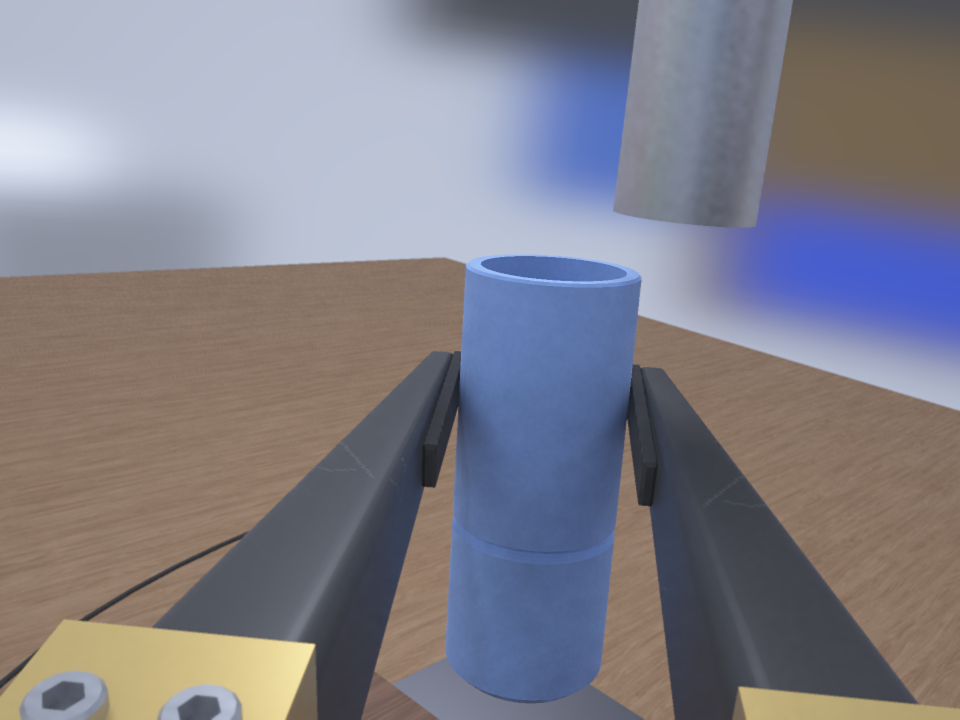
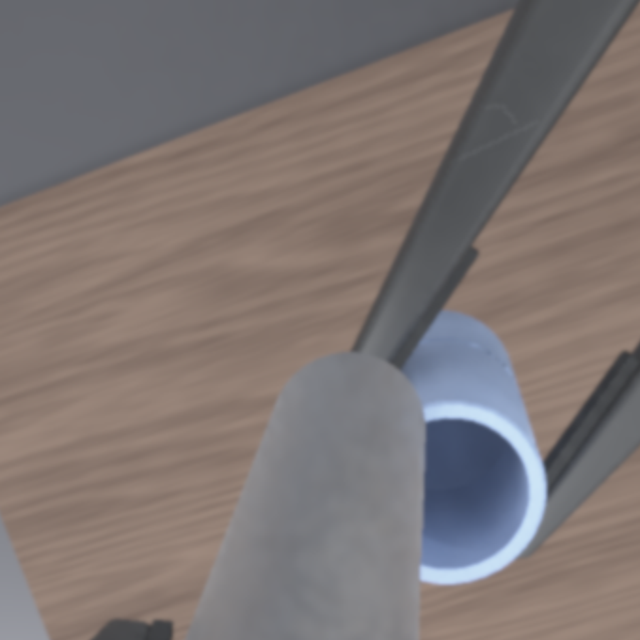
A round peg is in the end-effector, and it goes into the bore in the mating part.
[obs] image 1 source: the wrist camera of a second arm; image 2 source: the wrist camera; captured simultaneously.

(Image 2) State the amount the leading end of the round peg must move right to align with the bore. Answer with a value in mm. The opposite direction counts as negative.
12
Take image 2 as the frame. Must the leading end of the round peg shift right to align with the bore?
Yes
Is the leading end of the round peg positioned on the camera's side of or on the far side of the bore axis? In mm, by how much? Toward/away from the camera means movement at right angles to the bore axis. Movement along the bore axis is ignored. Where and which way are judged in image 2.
Camera's side, 11 mm
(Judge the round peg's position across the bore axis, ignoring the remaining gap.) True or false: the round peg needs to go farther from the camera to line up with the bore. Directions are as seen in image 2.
True
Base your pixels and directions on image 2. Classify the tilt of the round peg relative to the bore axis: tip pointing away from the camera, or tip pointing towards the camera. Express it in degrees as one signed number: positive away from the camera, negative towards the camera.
1
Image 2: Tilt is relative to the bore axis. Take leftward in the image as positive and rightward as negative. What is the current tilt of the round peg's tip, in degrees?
-2°
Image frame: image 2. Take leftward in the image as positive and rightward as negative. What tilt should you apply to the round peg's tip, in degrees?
2°
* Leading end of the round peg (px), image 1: (683, 217)
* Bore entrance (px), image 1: (553, 267)
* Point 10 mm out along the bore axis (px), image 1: (559, 194)
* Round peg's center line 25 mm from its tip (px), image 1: (712, 17)
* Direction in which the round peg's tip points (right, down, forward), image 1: [-0.09, 0.96, 0.25]
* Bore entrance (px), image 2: (449, 494)
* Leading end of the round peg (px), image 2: (348, 428)
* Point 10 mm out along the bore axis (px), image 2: (451, 518)
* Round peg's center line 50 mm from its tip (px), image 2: (321, 556)
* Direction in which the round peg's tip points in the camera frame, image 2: [0.16, -0.36, 0.92]
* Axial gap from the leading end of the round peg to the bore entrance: 8 mm
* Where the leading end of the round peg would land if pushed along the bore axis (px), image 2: (349, 411)
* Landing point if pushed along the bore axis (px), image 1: (676, 278)
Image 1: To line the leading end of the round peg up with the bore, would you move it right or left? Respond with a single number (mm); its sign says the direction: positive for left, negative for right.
17
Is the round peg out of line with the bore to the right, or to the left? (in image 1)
right
